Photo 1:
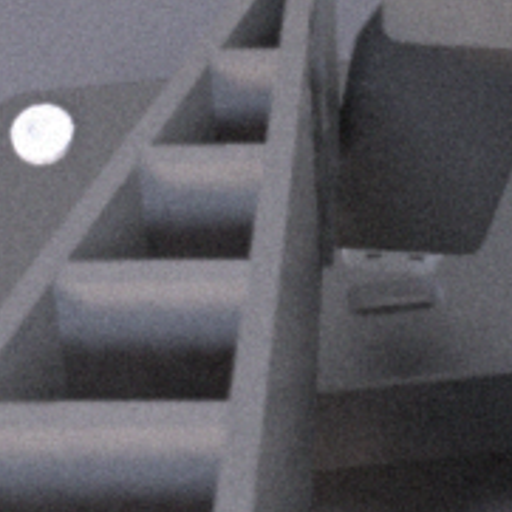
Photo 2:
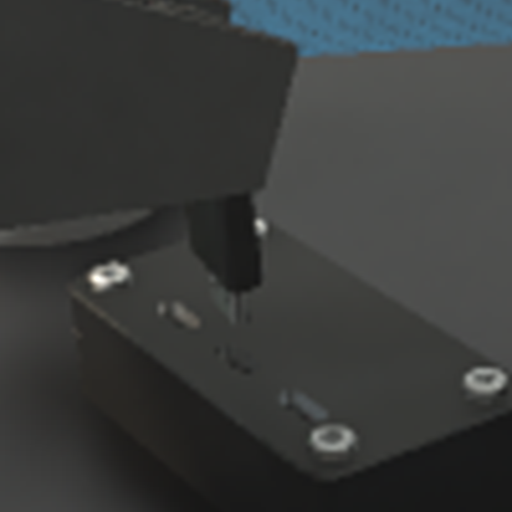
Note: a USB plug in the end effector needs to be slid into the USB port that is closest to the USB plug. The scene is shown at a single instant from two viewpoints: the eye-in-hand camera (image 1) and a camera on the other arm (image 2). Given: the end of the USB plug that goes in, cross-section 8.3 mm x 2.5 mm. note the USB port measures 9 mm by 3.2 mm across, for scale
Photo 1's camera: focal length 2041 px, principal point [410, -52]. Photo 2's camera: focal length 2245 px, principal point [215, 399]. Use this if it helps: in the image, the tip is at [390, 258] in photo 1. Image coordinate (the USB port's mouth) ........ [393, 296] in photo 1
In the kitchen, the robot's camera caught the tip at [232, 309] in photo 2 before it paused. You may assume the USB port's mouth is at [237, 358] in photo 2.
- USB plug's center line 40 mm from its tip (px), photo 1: [460, 30]
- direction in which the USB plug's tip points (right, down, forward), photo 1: [-0.13, 0.52, 0.85]
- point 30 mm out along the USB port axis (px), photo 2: [217, 146]
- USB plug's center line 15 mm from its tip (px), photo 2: [219, 214]
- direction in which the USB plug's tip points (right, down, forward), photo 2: [0.11, 0.77, 0.63]
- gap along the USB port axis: 7.1 mm
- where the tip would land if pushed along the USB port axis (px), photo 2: [237, 358]
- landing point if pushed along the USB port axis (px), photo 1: [392, 297]
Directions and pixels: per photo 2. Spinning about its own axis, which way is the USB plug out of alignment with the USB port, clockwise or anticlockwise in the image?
It's out clockwise.
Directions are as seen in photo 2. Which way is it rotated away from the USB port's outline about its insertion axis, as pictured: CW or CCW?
CW
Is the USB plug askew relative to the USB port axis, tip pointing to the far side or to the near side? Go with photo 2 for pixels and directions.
far side
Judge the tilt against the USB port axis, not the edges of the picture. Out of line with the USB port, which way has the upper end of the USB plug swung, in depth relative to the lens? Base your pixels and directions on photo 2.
Toward the lens
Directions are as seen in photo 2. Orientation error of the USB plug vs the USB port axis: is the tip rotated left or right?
right
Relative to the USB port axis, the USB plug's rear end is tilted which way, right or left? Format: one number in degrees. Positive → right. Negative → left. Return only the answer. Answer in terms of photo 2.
-2
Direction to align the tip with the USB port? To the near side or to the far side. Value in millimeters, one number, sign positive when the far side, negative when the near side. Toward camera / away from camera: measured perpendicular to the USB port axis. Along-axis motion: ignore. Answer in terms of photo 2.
-0.1
